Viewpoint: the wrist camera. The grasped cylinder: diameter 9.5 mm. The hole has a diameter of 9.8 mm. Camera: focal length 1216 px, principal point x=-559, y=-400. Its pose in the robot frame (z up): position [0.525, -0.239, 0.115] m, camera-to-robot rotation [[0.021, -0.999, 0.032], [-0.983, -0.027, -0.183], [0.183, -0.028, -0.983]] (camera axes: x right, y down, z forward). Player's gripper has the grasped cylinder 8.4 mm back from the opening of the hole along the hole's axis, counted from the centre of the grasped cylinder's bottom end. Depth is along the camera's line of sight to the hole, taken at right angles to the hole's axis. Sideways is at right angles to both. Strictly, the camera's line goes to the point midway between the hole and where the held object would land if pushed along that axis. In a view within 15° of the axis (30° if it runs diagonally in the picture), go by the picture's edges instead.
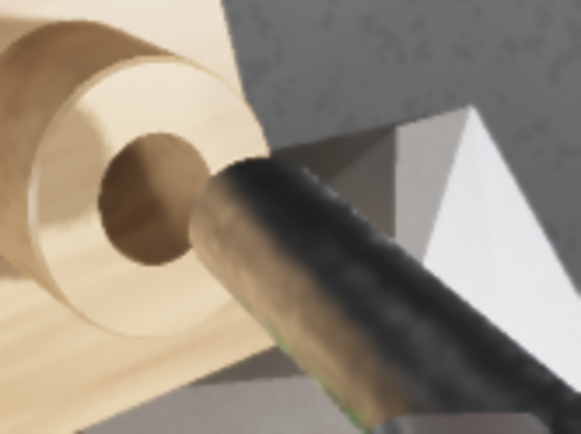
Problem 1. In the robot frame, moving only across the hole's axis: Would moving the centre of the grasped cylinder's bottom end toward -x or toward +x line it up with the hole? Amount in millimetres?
-x, 3 mm
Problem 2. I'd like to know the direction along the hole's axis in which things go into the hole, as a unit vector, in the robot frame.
[0.00, 0.00, -1.00]
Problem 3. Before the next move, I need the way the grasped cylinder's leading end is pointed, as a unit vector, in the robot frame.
[0.14, -0.18, -0.97]
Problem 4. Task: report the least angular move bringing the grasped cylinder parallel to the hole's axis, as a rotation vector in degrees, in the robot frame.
[11, 8, 0]
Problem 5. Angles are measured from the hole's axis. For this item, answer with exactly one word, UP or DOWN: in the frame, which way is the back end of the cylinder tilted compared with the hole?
DOWN
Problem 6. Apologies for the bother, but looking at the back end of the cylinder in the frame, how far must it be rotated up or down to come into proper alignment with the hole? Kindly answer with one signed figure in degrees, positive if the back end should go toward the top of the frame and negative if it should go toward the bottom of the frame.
+12°
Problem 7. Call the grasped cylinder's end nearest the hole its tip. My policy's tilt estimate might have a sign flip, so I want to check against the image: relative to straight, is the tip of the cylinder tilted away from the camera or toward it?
The tip is tilted away from the camera.
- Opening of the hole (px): x=156, y=198
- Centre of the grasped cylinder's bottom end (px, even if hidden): x=250, y=214
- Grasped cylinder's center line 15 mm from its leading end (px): x=429, y=380
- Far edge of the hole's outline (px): x=206, y=227
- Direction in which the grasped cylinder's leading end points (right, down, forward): [0.00, -0.11, 0.99]
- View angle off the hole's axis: 45°
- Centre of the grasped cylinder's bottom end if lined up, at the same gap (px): x=251, y=255
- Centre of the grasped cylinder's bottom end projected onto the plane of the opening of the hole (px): x=156, y=161
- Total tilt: 13°
